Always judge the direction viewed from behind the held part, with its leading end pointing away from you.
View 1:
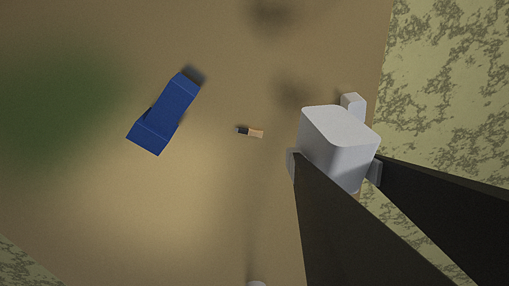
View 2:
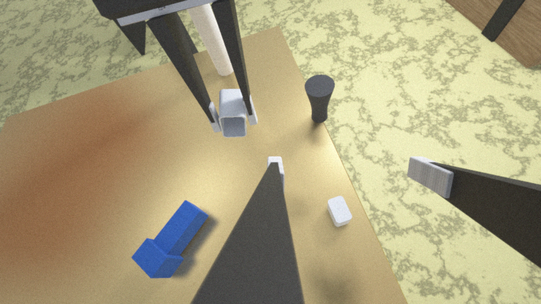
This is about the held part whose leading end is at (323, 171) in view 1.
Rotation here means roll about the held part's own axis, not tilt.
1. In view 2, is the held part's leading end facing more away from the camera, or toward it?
toward
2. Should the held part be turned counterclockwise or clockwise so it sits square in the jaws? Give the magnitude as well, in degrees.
clockwise, 14°
